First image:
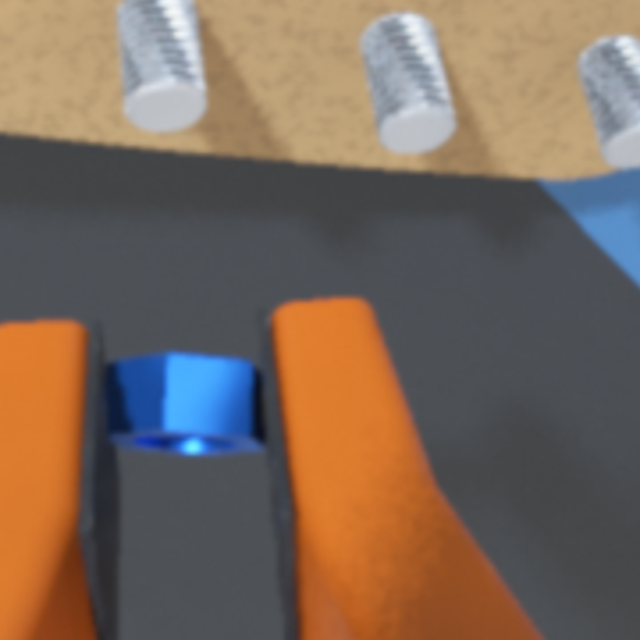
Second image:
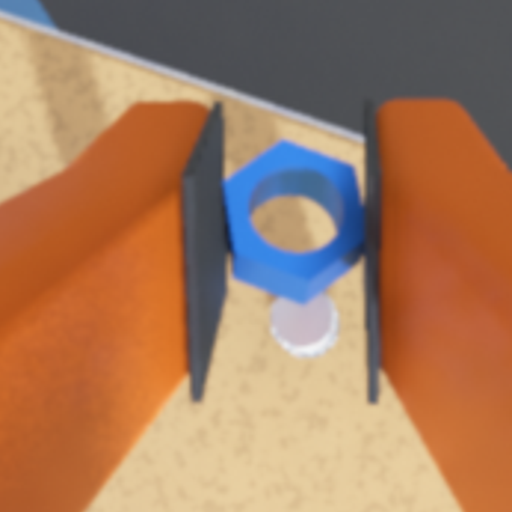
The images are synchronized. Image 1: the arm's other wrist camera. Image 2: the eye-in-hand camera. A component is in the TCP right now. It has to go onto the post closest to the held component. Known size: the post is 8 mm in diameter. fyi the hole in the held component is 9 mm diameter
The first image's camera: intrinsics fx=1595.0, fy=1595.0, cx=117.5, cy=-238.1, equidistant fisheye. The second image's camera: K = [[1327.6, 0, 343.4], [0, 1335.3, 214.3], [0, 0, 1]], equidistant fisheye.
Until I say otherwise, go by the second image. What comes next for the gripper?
Tilt the component's back end 8° to the left and 14° toward the bottom of the picture, pivoting on its leading end. Shift the component 5.6 mm toward the bottom of the picture. Then slide it straight on.

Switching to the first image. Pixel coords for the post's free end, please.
(165, 109)

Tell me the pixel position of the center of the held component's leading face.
(188, 368)

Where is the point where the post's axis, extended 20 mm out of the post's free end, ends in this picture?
(182, 294)

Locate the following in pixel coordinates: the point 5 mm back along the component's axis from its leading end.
(185, 423)

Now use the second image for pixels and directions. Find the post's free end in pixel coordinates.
(302, 317)

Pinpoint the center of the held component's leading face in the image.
(290, 237)

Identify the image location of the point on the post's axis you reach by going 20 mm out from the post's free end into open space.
(291, 298)

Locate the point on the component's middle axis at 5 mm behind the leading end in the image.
(294, 216)

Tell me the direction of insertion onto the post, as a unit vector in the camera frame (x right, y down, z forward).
[0.03, 0.17, 0.99]

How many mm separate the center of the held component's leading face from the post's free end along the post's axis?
24.5 mm

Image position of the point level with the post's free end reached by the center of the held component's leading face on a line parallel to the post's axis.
(304, 269)

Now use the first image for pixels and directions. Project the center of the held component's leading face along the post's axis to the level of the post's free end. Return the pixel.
(167, 143)
